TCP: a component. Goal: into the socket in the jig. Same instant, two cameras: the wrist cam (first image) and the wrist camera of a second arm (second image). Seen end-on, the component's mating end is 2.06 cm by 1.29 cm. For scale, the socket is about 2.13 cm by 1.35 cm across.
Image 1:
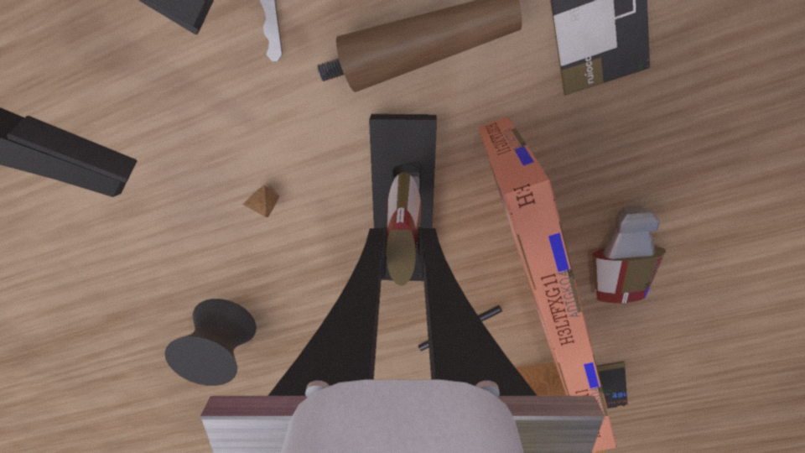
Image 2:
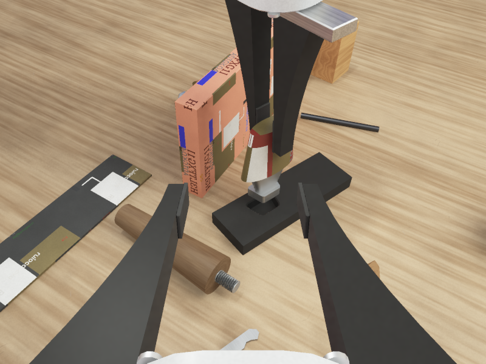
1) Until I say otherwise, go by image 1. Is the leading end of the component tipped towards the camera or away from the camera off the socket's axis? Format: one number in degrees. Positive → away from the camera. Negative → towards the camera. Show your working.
If it were straight, the component would be seen about 25° from end-on
It's seen about 25° from end-on
Its rear end leans 25 - 25 = 0°
So: 0
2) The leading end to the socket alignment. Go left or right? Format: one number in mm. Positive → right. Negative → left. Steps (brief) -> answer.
Leading end at [406, 186], socket at [406, 181]
Gap along the axis ≈ 6.9 mm
Pushed straight in, it lands at [406, 181]
Its miss has a component of 0.0 px right
Scale that way ≈ 1.9 px/mm
Offset = 0.0 / 1.9 = 0.0 mm
So: 0.0
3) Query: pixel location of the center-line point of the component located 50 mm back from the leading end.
[402, 239]
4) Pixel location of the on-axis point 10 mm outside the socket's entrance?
[406, 189]
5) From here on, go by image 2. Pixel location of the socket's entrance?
[264, 203]
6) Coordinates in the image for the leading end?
[264, 196]
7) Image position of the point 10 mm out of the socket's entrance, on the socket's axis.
[265, 193]
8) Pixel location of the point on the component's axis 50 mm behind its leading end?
[270, 139]
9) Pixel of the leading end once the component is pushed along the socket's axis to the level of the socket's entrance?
[264, 203]
